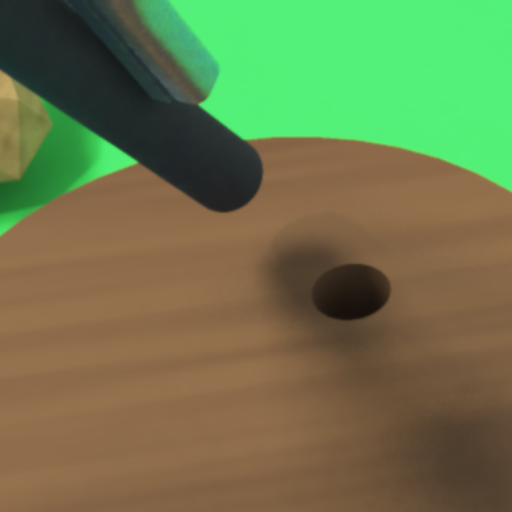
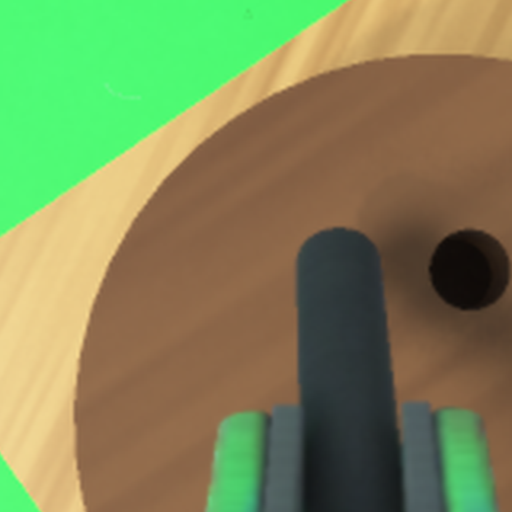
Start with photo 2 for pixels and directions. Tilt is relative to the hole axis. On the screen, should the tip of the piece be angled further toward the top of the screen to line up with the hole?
No

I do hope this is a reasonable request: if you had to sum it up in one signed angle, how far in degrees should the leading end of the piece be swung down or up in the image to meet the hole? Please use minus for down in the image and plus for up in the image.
-34°

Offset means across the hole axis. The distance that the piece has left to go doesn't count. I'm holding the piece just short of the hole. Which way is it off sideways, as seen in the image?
Left.

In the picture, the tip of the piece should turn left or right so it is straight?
right

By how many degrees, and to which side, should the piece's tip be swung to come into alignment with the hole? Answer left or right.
2 degrees, right

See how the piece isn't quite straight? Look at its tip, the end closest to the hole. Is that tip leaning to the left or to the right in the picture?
Left
